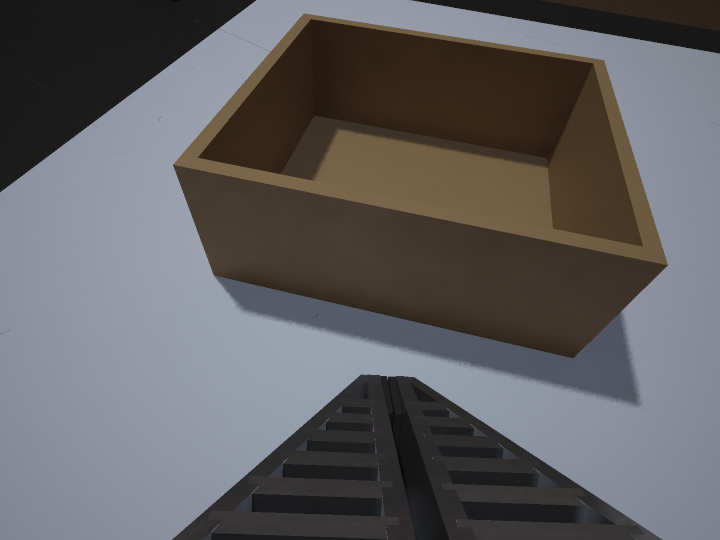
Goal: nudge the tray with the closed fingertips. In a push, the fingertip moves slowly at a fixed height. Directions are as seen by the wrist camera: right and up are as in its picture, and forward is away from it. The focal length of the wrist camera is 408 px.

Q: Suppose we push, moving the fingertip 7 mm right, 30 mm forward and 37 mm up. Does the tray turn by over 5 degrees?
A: No.

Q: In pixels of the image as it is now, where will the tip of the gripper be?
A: [403, 252]

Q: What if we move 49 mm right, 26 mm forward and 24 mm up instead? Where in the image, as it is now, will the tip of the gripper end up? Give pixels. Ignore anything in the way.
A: [545, 297]
